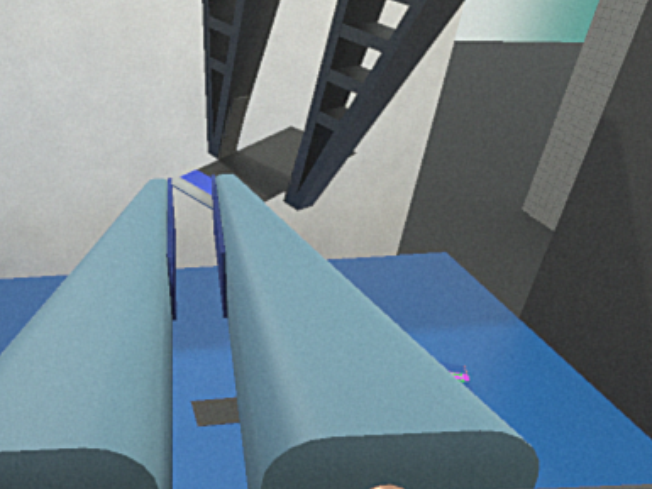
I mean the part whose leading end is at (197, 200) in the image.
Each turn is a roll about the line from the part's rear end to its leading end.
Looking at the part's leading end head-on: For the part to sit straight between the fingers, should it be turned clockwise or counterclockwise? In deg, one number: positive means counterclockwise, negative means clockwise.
-6
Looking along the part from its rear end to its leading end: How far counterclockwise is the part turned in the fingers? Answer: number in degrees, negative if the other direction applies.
-6
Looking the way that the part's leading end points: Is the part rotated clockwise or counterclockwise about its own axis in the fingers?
Clockwise
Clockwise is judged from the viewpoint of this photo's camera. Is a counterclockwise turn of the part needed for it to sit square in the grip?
No
